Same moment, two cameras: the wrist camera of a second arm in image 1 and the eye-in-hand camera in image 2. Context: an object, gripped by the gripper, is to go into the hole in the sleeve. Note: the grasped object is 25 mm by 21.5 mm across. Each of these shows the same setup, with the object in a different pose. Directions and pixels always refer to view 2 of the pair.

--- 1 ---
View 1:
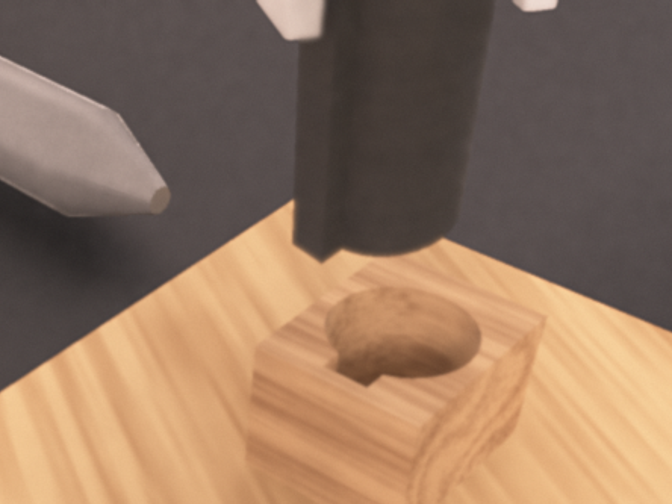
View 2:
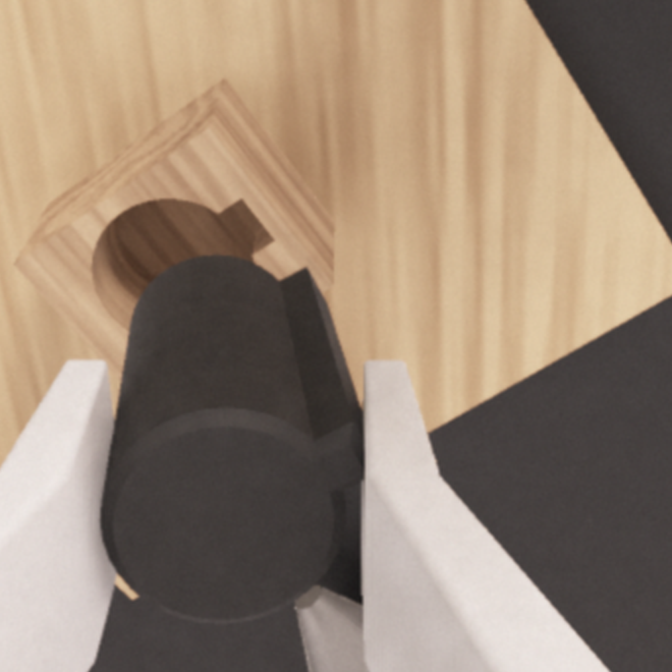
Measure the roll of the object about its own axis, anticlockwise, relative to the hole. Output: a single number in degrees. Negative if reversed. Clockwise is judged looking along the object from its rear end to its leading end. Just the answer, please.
-8.3

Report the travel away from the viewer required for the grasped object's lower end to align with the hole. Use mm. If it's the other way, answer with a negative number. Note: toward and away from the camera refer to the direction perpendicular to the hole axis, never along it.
5.9

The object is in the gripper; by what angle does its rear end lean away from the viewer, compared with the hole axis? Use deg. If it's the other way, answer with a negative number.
-9.9

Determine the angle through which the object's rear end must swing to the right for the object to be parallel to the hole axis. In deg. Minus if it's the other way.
-4.2

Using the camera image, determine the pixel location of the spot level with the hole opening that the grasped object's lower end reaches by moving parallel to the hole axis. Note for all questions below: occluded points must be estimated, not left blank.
(232,252)

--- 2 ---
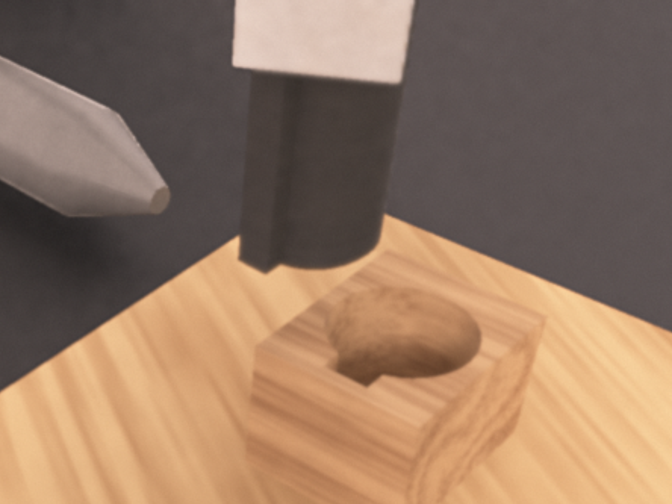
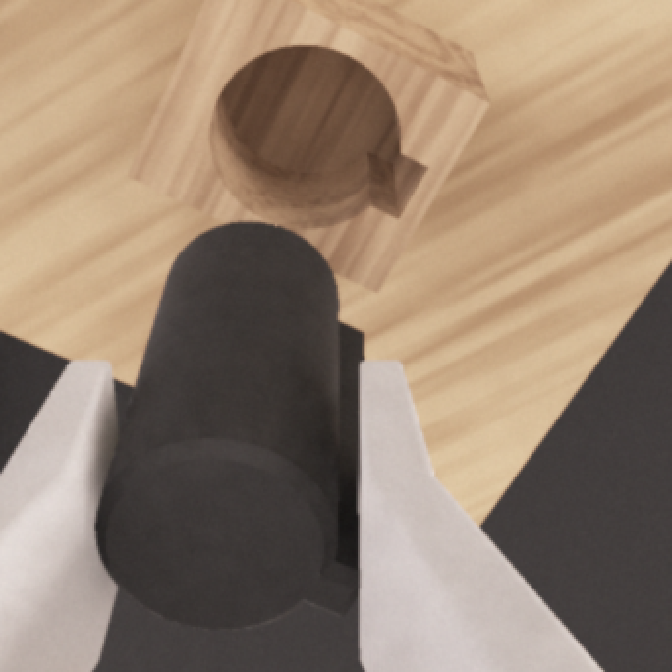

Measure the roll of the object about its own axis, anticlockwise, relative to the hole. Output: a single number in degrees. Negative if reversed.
-1.1

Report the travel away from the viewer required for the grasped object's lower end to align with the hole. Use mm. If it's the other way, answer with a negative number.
-17.3

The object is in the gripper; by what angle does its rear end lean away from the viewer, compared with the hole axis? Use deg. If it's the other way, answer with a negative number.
0.0

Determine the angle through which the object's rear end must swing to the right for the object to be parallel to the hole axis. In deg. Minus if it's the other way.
-0.1

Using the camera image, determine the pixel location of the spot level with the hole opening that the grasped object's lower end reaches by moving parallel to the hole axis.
(258,261)

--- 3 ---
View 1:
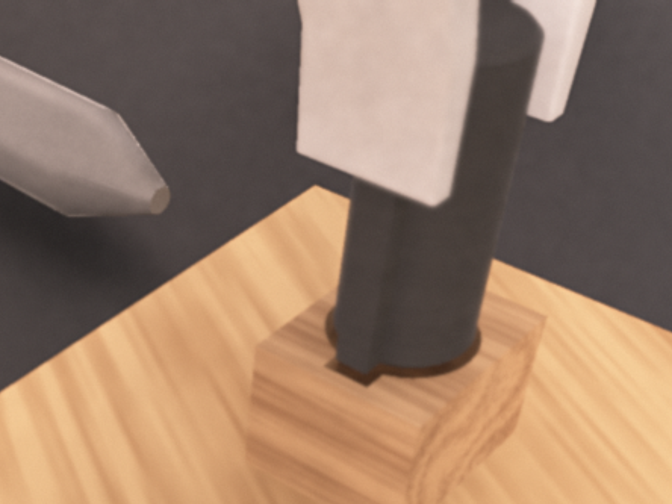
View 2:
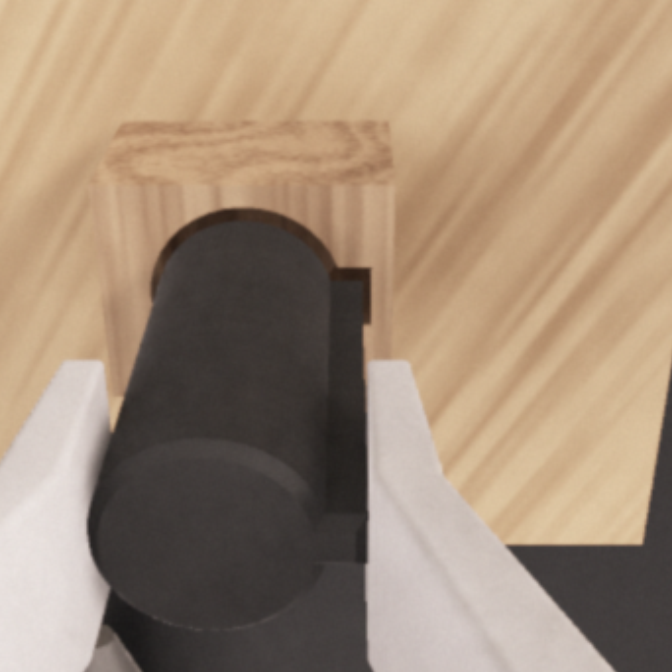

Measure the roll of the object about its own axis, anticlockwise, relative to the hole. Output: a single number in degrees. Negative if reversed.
0.0

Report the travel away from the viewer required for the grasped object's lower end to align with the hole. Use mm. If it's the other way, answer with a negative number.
0.0

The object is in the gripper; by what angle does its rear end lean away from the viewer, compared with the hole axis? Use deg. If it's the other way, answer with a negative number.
0.0

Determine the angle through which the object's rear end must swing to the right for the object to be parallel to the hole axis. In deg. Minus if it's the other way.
0.0

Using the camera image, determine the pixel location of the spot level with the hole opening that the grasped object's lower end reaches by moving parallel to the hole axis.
(247,296)

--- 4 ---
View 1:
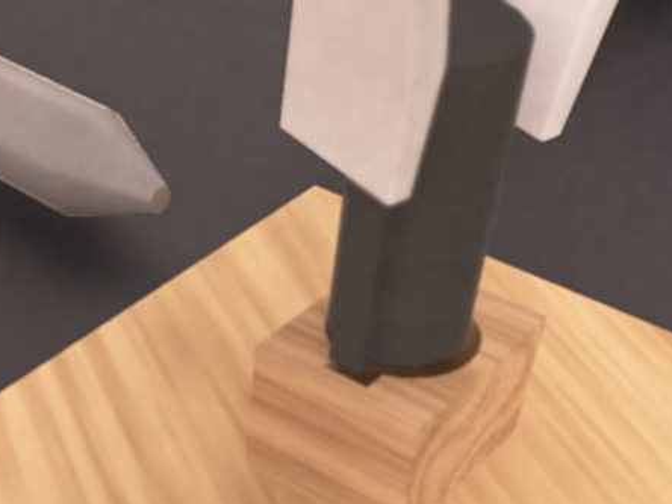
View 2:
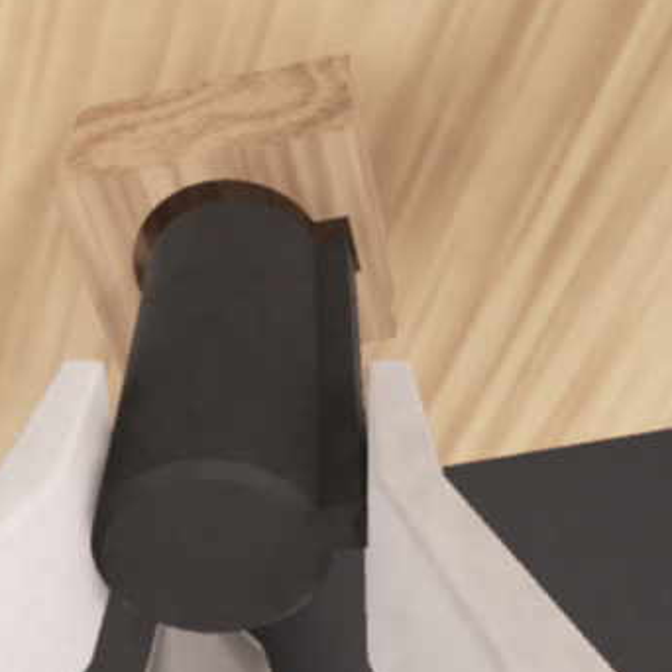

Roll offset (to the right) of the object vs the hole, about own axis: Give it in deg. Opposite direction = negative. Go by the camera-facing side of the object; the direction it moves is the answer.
0.0

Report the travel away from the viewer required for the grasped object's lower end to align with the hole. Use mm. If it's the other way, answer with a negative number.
-0.6

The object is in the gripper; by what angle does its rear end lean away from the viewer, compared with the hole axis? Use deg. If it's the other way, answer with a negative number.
-0.1

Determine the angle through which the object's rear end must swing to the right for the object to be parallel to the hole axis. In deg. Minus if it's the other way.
-0.4

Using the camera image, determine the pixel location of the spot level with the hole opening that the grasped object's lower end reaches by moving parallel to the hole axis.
(237,272)

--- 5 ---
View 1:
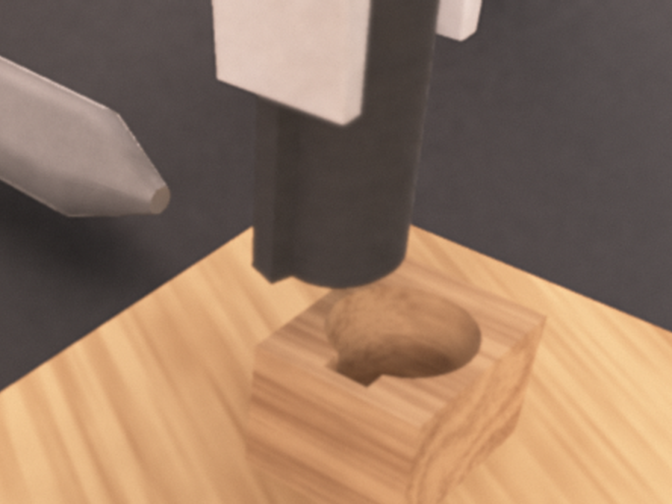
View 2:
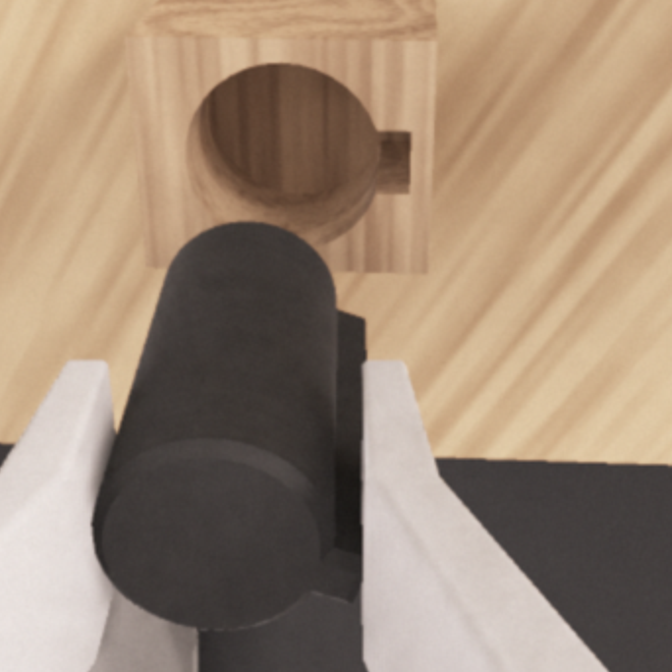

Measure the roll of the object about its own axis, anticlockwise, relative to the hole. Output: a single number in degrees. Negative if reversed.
-20.2

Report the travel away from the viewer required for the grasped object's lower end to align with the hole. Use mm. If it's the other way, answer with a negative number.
-16.3

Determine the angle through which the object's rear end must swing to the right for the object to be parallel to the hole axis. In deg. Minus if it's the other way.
-3.3

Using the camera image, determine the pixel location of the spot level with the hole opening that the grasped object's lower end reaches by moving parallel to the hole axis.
(255,278)

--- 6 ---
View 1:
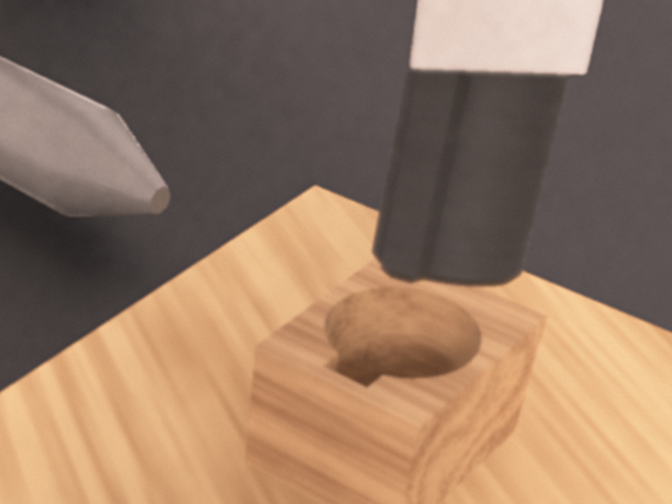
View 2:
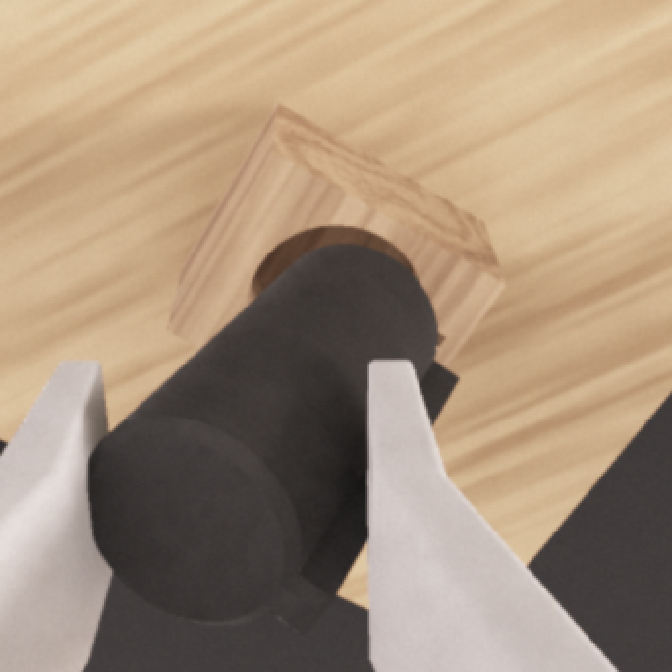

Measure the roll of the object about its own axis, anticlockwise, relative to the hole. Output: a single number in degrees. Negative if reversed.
1.1

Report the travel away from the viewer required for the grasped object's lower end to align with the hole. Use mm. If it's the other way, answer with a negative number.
3.9

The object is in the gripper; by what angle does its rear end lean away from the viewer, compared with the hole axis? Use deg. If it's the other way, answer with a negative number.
-3.6

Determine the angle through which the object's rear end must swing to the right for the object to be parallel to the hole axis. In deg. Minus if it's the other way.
20.1

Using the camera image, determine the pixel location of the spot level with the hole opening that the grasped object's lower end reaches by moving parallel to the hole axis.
(353,280)
